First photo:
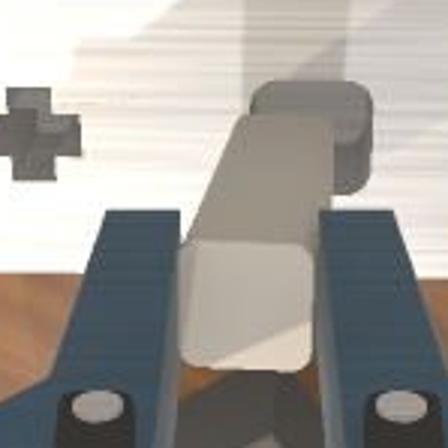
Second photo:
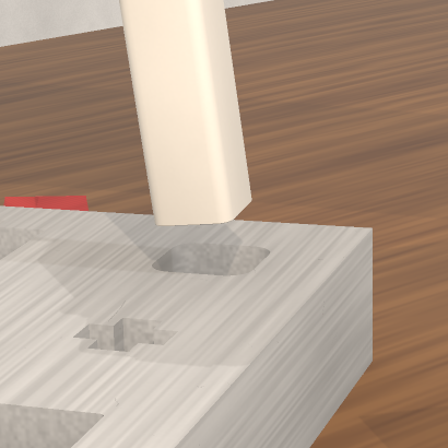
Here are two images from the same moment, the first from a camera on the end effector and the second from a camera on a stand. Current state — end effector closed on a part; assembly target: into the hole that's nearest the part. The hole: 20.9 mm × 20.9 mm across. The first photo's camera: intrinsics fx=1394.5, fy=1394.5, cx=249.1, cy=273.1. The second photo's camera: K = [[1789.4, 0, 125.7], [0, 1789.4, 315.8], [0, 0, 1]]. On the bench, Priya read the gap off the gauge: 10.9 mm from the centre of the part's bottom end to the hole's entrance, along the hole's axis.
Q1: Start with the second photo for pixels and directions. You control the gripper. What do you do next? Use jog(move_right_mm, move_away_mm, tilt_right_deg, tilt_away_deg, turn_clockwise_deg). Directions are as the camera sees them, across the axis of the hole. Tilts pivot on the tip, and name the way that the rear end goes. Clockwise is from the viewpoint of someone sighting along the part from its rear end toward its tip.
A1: jog(1.2, 4.3, 7, 1, 0)

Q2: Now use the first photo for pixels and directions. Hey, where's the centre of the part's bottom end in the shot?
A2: (283, 163)

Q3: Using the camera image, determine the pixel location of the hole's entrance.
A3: (311, 138)

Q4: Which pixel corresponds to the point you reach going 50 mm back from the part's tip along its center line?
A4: (256, 265)

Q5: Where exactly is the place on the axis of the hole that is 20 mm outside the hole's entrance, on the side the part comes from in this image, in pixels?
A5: (311, 183)

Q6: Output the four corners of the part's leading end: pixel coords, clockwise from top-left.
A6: (234, 112), (335, 115), (332, 212), (234, 209)

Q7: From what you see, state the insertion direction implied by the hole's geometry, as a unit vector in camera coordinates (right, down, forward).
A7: [0.04, -0.44, 0.90]

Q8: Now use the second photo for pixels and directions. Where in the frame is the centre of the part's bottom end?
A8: (203, 212)

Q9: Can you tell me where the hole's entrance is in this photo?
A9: (211, 258)

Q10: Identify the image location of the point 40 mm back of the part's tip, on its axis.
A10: (173, 12)

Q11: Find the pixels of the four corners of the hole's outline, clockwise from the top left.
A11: (144, 270), (179, 241), (276, 247), (245, 277)

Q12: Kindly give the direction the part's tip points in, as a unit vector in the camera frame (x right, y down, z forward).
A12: [0.16, 0.93, 0.32]

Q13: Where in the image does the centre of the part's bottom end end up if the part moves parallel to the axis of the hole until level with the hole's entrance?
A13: (205, 265)

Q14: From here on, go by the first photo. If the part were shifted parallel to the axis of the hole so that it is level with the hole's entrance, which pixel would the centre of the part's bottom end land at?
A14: (284, 139)

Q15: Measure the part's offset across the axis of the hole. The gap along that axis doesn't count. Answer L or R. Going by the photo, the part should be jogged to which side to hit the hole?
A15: R
